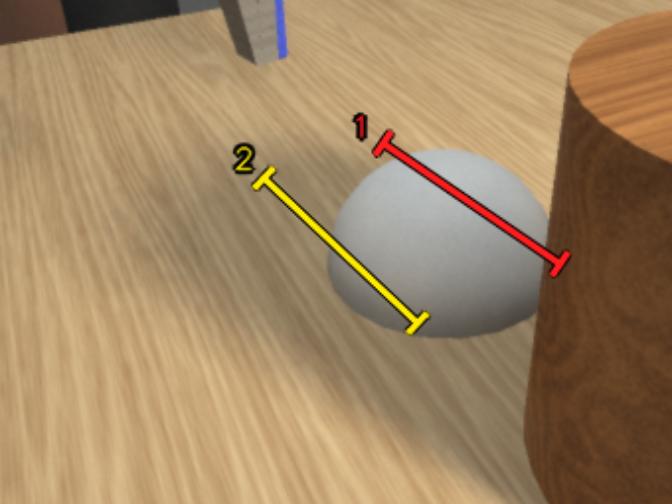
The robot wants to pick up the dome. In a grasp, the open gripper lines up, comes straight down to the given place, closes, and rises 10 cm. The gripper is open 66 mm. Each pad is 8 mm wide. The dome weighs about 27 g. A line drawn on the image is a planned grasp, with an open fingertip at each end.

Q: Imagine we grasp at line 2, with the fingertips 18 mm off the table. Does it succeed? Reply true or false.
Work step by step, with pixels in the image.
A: Open fingertips: (263, 178) and (417, 323)
Way in: clear.
Between the pads: nothing. They close 5 mm to the side of it.
Answer: false
